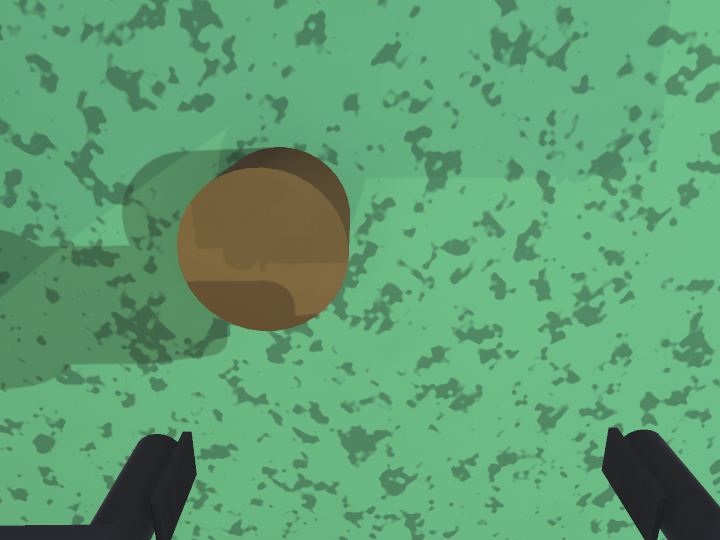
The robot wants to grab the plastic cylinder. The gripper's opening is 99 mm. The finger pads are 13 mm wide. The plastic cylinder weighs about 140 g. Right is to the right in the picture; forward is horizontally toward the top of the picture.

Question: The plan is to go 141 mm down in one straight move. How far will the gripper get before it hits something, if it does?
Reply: About 73 mm
